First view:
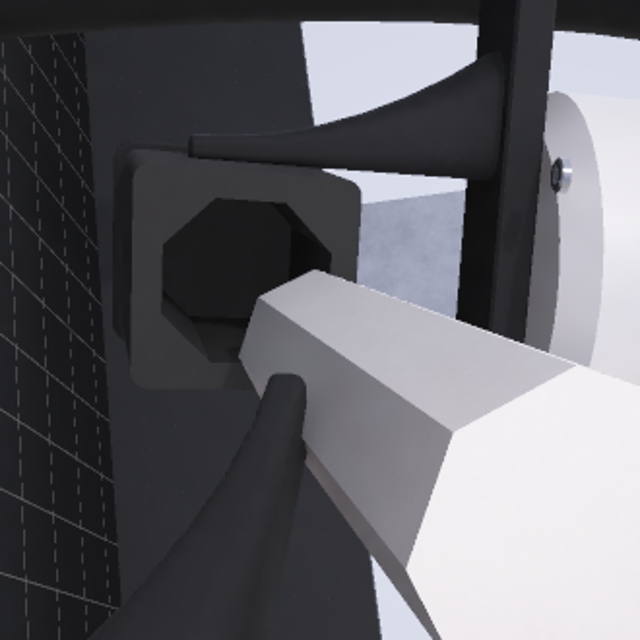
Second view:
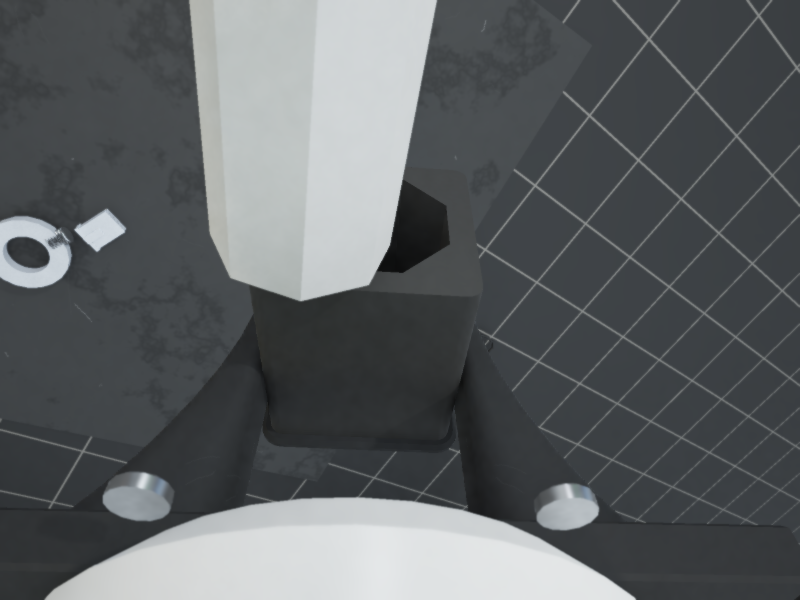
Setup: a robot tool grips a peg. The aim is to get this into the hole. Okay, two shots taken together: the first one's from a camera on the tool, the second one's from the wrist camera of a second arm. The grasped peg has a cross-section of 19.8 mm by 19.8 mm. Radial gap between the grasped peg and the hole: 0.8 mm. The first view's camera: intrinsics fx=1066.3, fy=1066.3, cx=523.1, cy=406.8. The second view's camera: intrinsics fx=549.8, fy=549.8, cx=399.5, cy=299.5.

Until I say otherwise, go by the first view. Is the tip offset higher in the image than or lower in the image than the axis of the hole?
lower
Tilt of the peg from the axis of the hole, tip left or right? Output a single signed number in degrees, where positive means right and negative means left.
+1
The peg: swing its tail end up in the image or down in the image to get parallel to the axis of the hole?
down
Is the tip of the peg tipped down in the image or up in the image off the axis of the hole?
down
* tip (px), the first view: (320, 349)
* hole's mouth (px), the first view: (248, 283)
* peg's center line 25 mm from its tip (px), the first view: (360, 379)
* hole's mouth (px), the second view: (370, 219)
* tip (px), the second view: (302, 239)
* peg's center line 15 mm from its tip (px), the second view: (308, 123)
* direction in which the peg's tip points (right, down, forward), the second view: [-0.16, 0.72, 0.68]
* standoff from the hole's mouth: 3.2 mm
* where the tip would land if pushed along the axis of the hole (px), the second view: (303, 259)
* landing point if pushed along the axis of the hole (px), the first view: (315, 344)
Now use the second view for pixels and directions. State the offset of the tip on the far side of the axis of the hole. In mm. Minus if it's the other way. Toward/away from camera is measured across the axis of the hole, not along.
-8.6
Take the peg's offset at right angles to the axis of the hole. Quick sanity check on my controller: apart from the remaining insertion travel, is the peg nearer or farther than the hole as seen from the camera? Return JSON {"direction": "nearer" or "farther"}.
{"direction": "nearer"}
